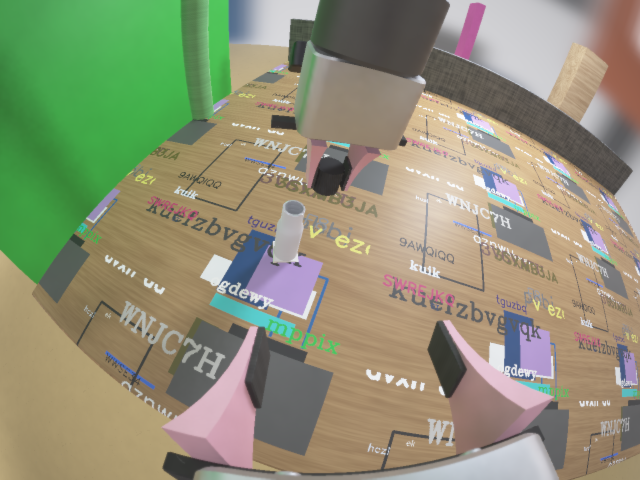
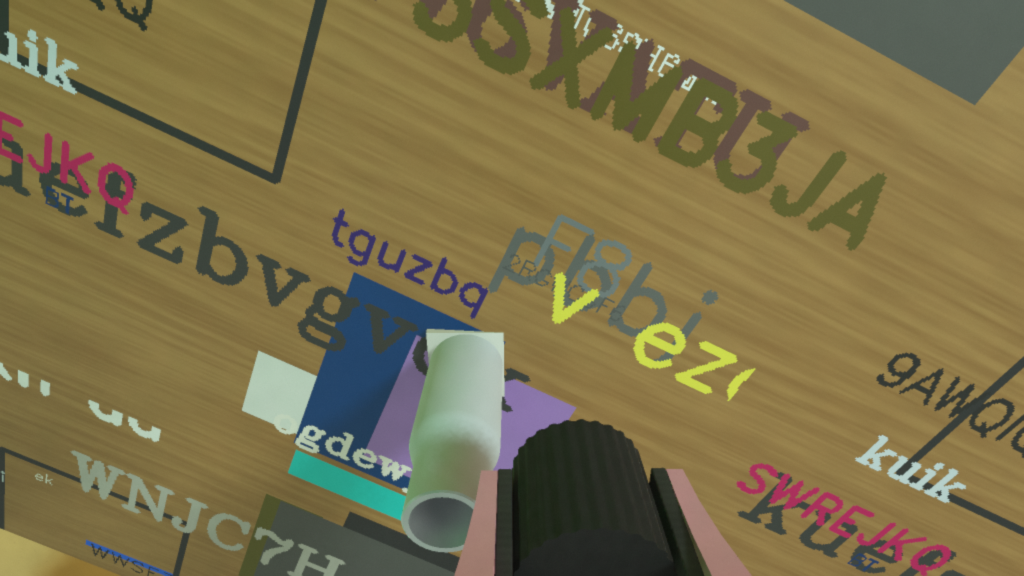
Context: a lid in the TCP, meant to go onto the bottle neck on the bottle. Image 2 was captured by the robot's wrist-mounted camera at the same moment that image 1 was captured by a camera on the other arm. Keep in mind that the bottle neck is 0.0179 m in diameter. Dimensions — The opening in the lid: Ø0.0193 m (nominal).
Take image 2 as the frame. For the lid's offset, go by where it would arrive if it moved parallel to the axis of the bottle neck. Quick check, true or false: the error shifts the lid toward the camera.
True
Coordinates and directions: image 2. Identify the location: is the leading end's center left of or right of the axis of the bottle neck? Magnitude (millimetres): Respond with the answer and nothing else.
Right, 25.3 mm
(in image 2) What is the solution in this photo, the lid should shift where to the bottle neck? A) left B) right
A
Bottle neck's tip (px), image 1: x=294, y=207
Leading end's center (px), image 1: x=324, y=186
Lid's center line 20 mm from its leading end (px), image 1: x=330, y=167
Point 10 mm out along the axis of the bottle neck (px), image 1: x=296, y=198
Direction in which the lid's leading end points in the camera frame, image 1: [-0.21, 0.60, 0.77]
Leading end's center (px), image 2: x=576, y=471
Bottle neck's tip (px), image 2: x=444, y=523
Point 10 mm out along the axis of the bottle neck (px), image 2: x=437, y=566
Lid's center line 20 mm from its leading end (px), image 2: x=592, y=572
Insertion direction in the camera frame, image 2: [0.00, -0.42, 0.91]
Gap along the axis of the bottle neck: 6.6 mm
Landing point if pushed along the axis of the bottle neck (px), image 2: x=572, y=445
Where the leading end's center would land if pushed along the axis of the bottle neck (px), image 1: x=322, y=192
